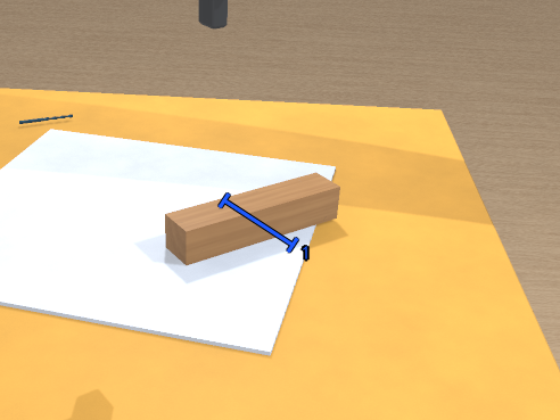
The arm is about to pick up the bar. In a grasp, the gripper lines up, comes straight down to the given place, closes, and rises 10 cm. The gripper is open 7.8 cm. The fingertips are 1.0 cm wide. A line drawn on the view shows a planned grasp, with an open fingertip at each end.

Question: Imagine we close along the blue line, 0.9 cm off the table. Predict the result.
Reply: It's held firmly, and lifts cleanly.
